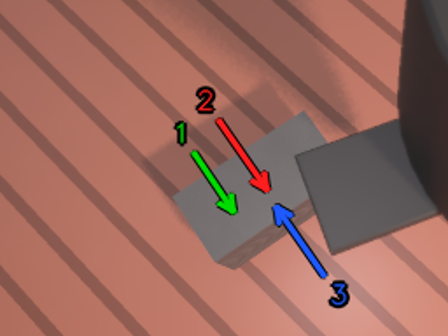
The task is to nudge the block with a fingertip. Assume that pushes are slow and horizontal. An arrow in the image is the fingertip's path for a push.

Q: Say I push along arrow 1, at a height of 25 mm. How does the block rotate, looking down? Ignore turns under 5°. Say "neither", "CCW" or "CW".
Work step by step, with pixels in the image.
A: The push goes from [194, 153] to [233, 211].
In the image, it goes mostly down.
The center of mass is at [268, 192].
The push's line passes left of the center of mass.
Pushing down, left of the center of mass, turns it counterclockwise.
Answer: CCW
